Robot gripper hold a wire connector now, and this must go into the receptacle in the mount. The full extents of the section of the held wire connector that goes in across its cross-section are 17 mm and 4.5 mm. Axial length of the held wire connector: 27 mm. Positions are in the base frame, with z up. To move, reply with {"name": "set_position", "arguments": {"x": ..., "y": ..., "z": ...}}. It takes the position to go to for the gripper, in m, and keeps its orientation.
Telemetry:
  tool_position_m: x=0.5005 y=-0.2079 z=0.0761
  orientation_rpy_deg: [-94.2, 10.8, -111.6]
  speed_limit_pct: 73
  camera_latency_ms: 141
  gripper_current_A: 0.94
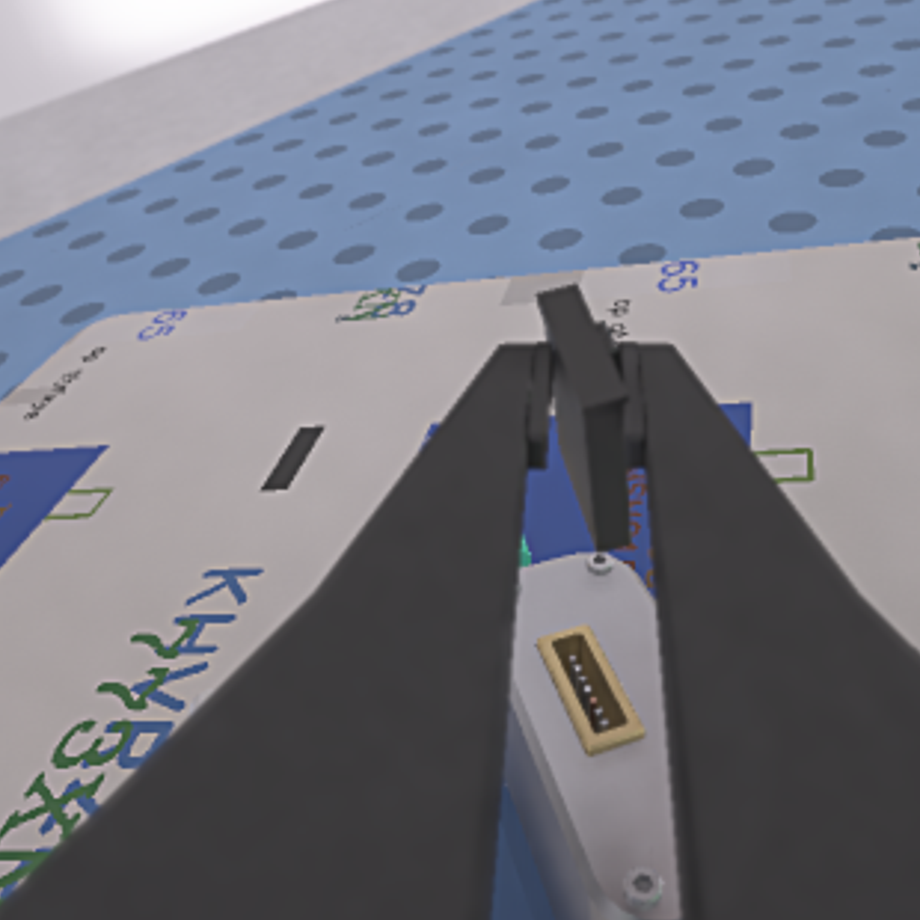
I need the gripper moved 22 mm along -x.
{"name": "set_position", "arguments": {"x": 0.4785, "y": -0.2079, "z": 0.0761}}
